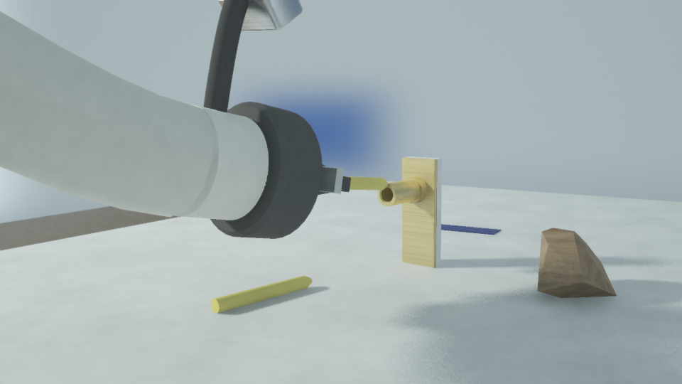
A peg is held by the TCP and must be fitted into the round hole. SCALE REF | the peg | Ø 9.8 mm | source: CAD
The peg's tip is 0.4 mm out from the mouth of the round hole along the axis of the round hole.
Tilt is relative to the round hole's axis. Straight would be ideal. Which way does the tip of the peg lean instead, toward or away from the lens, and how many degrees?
Away from the lens, 3°

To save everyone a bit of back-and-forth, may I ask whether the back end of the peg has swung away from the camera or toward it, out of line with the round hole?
Toward

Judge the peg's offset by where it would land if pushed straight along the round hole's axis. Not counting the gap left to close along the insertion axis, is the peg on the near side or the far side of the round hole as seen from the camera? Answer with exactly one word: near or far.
near

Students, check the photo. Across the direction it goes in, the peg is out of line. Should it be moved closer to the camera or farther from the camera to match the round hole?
Farther
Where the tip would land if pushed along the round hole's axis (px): [386, 183]
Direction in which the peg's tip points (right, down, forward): [0.65, 0.00, 0.76]
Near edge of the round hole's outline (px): [392, 193]
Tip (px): [385, 183]
